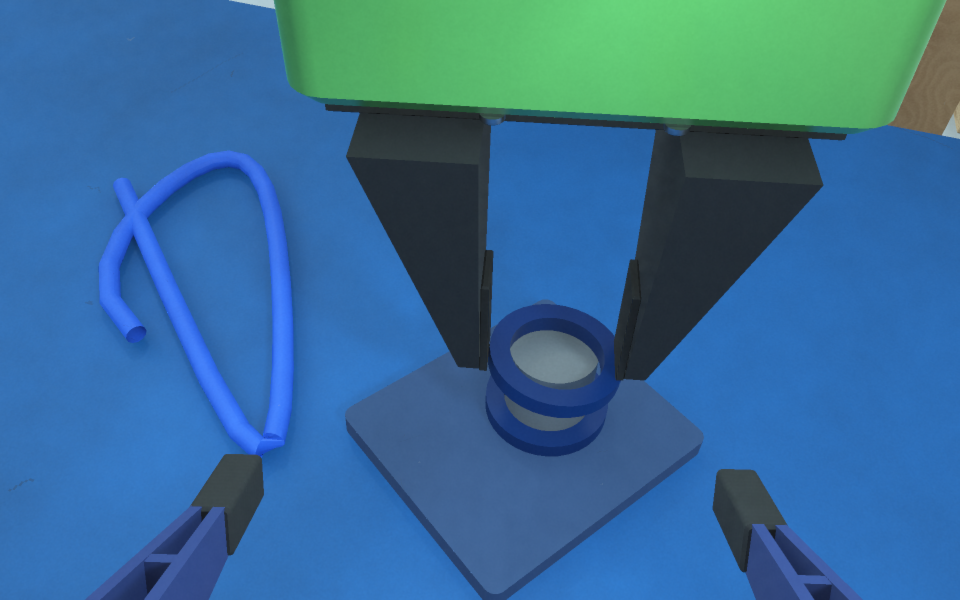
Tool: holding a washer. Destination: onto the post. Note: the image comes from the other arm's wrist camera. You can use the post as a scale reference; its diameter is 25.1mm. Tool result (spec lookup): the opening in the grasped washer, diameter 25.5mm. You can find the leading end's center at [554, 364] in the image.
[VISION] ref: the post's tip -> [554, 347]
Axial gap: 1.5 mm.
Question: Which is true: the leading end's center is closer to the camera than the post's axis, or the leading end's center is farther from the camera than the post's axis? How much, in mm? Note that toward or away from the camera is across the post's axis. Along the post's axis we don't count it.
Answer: closer, 7 mm
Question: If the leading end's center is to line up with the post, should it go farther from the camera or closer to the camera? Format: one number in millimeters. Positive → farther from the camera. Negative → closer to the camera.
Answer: 7
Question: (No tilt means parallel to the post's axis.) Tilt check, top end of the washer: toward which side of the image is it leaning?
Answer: Right
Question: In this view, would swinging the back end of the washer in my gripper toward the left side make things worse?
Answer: No
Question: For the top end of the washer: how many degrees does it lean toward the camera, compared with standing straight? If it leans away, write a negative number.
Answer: -2°
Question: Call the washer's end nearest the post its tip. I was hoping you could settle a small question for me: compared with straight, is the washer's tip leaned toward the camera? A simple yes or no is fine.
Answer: Yes
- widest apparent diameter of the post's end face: 91 px
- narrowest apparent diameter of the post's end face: 67 px
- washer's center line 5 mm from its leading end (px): [557, 352]
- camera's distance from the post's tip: 23.4 cm
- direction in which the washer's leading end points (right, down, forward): [-0.11, 0.71, 0.69]
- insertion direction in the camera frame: [-0.04, 0.70, 0.71]
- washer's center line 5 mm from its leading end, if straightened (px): [556, 352]
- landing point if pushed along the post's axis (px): [553, 368]
